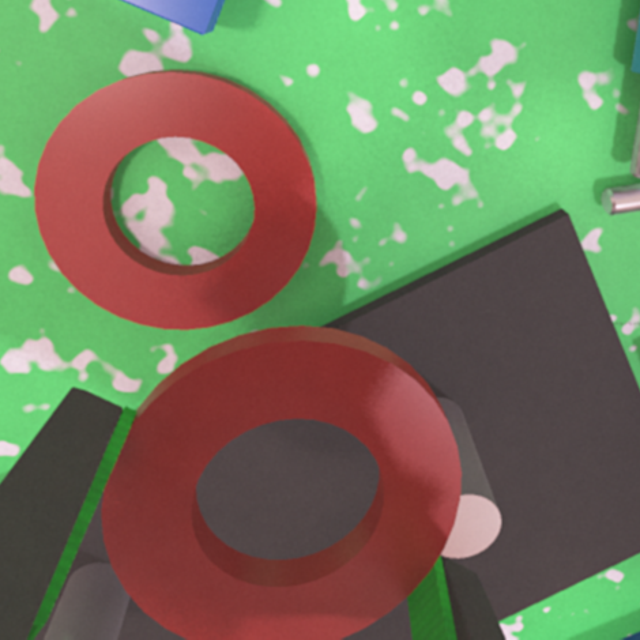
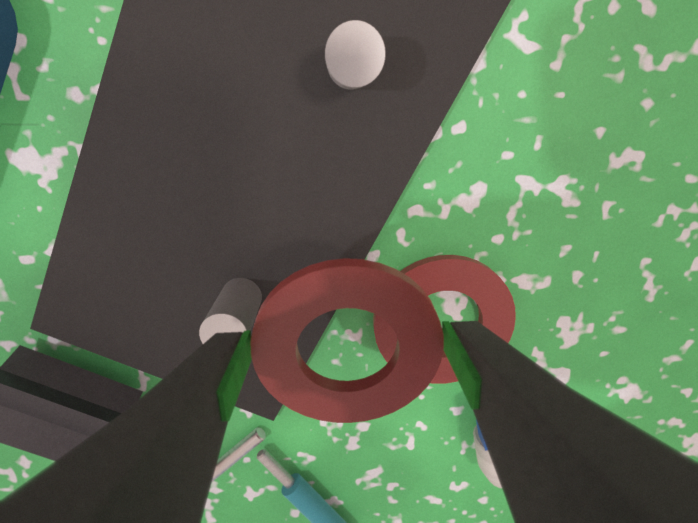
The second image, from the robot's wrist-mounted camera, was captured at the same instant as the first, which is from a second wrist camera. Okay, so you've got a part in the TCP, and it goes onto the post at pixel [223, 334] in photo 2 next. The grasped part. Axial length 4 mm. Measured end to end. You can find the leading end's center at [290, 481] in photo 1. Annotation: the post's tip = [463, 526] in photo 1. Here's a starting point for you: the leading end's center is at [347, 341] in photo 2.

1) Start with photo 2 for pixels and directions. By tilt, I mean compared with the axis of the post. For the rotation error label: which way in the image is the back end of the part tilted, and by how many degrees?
Right, 2°
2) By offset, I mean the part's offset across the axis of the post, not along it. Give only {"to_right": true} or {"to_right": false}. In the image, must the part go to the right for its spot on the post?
{"to_right": false}
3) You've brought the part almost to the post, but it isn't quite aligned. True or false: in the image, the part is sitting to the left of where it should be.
False
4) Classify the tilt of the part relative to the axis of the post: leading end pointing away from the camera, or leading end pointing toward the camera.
toward
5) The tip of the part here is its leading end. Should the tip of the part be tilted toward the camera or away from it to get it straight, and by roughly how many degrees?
Away from the camera, 4°
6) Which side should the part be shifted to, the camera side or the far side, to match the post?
The far side, 9 mm.
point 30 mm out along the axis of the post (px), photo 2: [183, 419]
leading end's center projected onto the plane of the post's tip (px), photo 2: [346, 328]
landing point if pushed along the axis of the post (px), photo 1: [291, 445]
